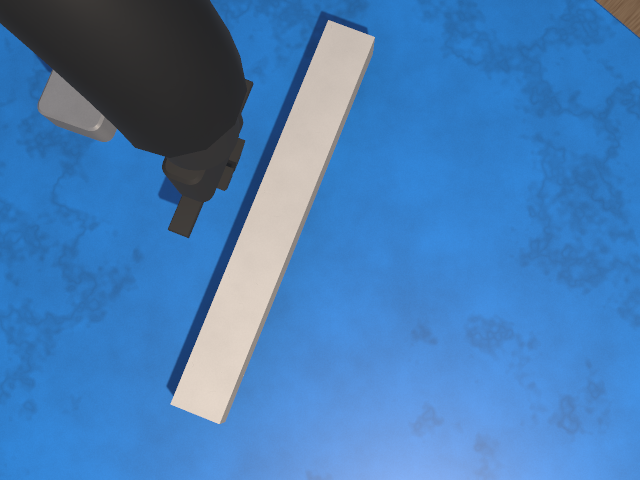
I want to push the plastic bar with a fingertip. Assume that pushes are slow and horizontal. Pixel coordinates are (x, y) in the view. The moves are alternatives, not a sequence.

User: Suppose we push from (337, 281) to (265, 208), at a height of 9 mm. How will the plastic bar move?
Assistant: It slides along with almost no turn.

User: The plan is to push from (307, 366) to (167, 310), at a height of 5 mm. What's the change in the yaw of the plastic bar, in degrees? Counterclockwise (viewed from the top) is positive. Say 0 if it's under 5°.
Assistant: -27

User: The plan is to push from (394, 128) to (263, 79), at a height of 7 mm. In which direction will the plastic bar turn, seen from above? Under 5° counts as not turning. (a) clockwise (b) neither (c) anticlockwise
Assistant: c
